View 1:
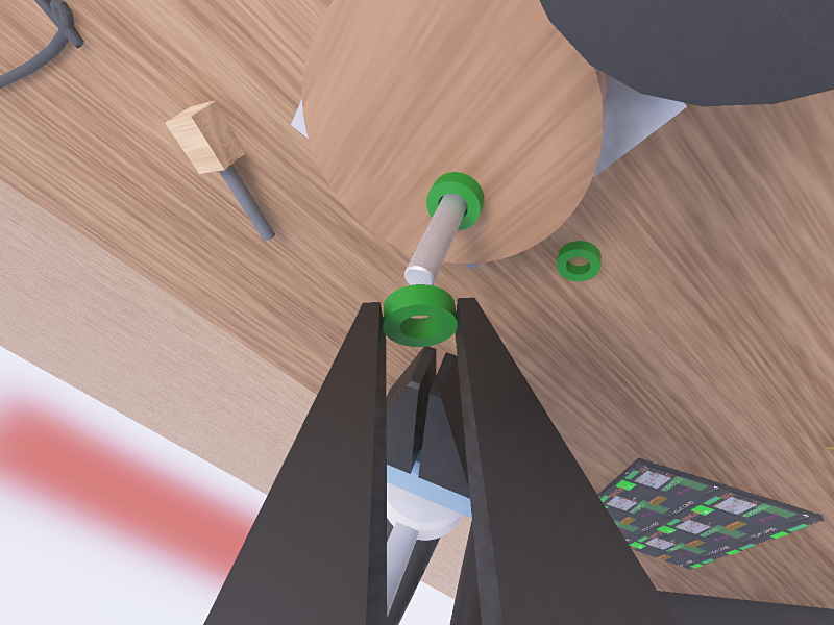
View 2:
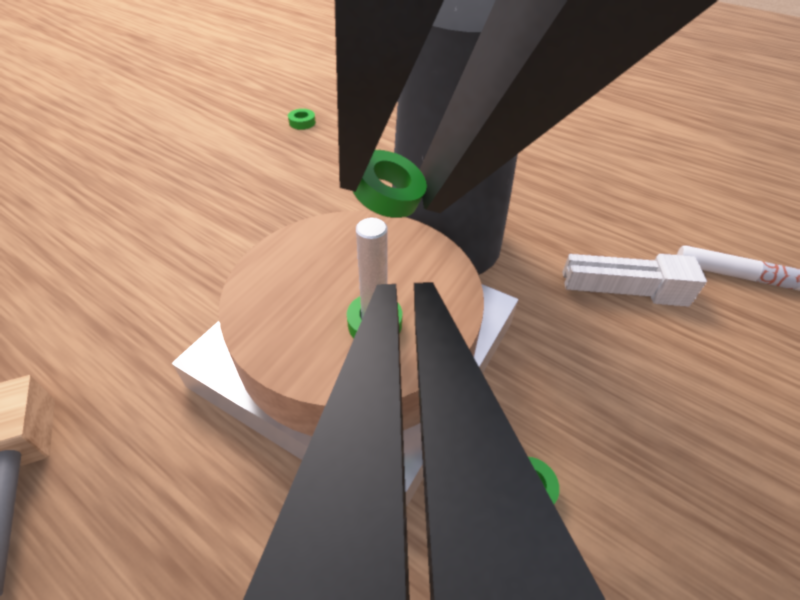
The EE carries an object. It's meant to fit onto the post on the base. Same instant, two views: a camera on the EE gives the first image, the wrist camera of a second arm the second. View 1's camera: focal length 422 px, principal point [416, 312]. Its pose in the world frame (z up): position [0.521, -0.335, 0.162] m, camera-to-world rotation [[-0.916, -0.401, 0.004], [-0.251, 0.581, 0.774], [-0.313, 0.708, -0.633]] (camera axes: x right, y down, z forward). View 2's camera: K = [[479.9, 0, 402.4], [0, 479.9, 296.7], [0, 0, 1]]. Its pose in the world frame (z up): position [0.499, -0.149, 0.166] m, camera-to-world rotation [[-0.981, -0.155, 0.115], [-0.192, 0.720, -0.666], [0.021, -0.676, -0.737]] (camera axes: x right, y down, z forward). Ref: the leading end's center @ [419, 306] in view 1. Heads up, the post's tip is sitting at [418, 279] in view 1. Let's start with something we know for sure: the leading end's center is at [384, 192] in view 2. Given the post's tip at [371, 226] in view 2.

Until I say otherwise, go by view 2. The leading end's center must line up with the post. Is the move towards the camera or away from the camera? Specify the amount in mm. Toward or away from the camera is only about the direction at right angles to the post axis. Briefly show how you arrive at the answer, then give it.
View 2: leading end at [384, 192], post at [371, 226]
View 1: leading end at [419, 306], post at [418, 279]
Let g be the gap along the axis, d the offset away from view 2's camera, and s the offset to the right in view 2
s ≈ 3.6 mm
In view 2 it looks 8.7 mm out along the axis: 0.78 g + 0.63 d - 0.01 s = 8.7
In view 1 it looks 6.3 mm out along the axis: 0.73 g - 0.66 d - 0.19 s = 6.3
Solving: g = 10.4 mm, d = 1.0 mm
So: towards, 1.0 mm
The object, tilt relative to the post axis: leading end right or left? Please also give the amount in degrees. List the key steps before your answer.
Leading end at [384, 192]
10 mm back along its center line: [397, 163]
If it were straight, that would be at [383, 159]
The difference has a component of 14.1 px right
At about 4.06 px/mm, that's 14.1 / 4.06 = 3.5 mm
Its back end leans asin(3.5 / 10) = 20° that way, so its leading end points left
So: left, 20 deg
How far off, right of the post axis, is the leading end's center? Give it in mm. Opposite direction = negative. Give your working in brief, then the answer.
Leading end at [384, 192], post at [371, 226]
Gap along the axis ≈ 10.4 mm
Pushed straight on, it lands at [384, 224]
Its miss has a component of 12.9 px right
Scale that way ≈ 3.62 px/mm
Offset = 12.9 / 3.62 = 3.6 mm
So: 3.6
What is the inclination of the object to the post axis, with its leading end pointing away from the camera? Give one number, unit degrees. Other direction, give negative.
5
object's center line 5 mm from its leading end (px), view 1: [419, 322]
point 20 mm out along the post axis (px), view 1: [393, 332]
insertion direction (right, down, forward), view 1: [0.31, -0.71, 0.63]
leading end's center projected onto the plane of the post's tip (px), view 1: [430, 280]
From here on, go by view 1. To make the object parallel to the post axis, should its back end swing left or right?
left
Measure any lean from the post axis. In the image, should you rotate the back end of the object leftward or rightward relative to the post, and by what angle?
Leftward, 21°
